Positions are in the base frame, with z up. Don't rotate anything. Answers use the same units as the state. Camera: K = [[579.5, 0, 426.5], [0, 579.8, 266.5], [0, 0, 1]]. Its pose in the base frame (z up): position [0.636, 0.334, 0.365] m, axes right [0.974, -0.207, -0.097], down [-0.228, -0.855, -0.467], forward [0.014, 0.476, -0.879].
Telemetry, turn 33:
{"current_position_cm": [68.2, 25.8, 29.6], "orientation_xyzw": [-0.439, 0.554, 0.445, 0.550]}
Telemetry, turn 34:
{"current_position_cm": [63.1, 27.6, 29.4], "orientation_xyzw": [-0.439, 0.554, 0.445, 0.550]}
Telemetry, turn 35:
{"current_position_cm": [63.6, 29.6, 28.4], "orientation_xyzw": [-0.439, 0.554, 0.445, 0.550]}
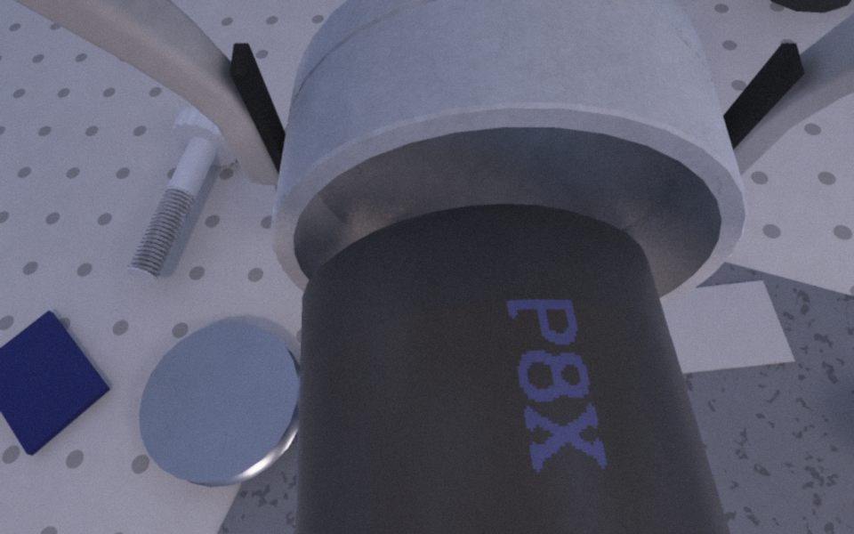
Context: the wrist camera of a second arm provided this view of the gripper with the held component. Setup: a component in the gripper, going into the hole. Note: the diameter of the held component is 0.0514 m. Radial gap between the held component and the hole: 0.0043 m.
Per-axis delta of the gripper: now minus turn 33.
[-4.6, 3.8, -1.2]
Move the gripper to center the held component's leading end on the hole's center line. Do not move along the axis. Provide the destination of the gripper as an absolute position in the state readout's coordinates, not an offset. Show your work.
Now at [63.6, 29.6, 28.4]
Move by [0.4, -0.1, 0.5]
x: 63.6 + 0.4 = 64.0
y: 29.6 - 0.1 = 29.5
z: 28.4 + 0.5 = 28.9
Final answer: [64.0, 29.5, 28.9]
